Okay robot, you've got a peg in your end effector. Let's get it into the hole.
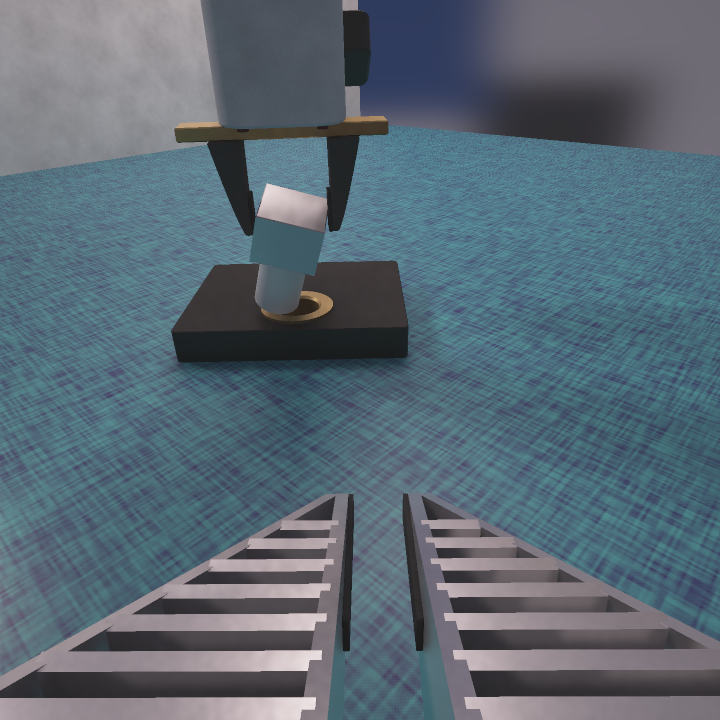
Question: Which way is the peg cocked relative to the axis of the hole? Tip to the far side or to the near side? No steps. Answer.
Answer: far side
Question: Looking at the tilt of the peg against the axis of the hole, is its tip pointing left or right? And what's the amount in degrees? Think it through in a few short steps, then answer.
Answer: Tip at [276, 299]
50 mm back along its center line: [291, 221]
If it were straight, that would be at [266, 208]
The difference has a component of 23.5 px right
At about 2.03 px/mm, that's 23.5 / 2.03 = 11.6 mm
Its back end leans asin(11.6 / 50) = 13° that way, so its tip points left
Answer: left, 13°
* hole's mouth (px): [297, 305]
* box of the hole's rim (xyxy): [275, 296, 319, 314]
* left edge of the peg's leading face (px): [254, 297]
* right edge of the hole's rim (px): [318, 303]
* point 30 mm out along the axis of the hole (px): [292, 253]
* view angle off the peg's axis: 50°
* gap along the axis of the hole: 4.6 mm
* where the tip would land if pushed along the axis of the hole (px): [277, 306]
